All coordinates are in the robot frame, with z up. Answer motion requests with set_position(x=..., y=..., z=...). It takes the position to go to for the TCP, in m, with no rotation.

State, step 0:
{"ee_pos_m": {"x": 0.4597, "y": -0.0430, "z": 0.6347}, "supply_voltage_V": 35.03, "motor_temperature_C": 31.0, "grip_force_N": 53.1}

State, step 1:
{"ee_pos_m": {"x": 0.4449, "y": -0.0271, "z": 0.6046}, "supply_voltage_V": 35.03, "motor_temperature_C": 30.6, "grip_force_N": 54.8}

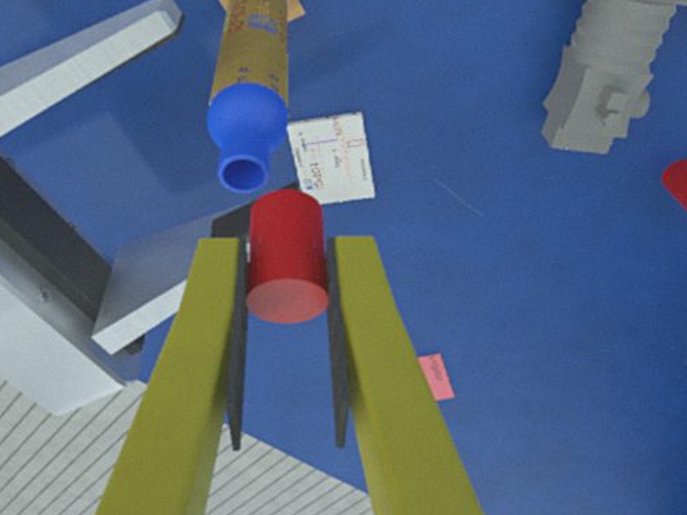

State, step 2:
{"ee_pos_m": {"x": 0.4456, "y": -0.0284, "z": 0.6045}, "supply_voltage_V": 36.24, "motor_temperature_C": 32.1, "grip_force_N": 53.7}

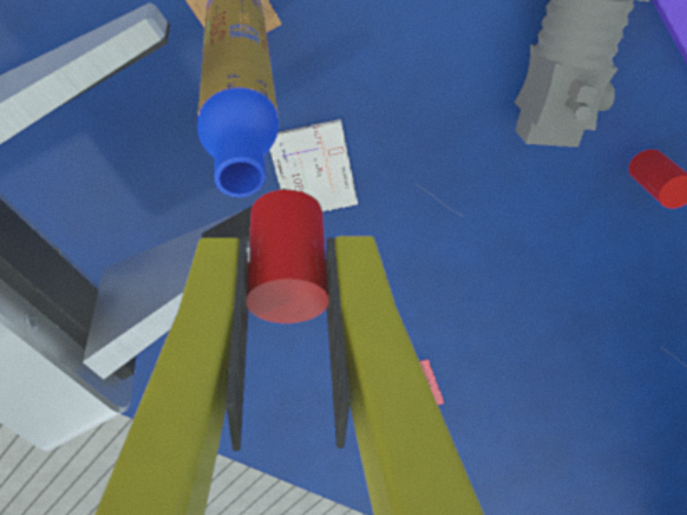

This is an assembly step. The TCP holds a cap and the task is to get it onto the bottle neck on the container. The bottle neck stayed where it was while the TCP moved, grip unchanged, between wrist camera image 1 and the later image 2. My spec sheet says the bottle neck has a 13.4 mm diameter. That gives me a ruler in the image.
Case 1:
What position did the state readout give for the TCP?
{"x": 0.4456, "y": -0.0284, "z": 0.6045}

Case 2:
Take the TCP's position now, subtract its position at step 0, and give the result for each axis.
{"x": -0.0141, "y": 0.0146, "z": -0.0302}
